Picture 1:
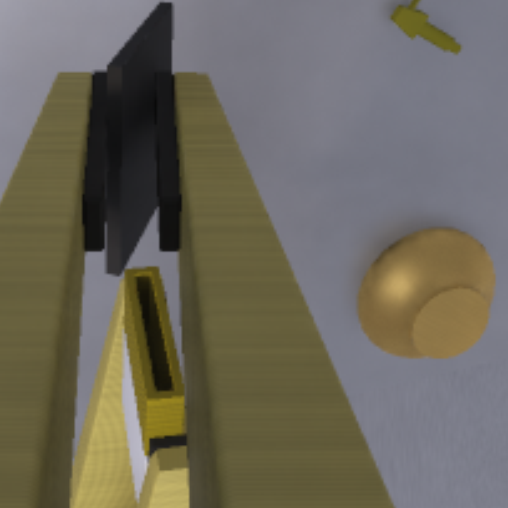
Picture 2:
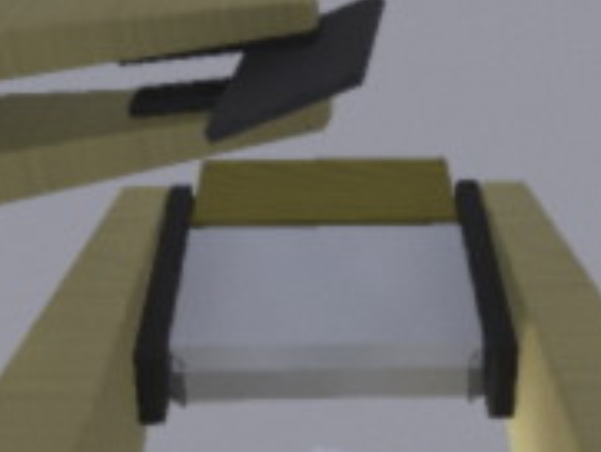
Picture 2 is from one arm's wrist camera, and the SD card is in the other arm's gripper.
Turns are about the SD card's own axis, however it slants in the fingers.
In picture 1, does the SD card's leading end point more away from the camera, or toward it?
Away

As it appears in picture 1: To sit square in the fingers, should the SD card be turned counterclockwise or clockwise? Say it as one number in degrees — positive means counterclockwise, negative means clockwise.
18

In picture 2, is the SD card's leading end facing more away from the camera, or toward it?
Toward
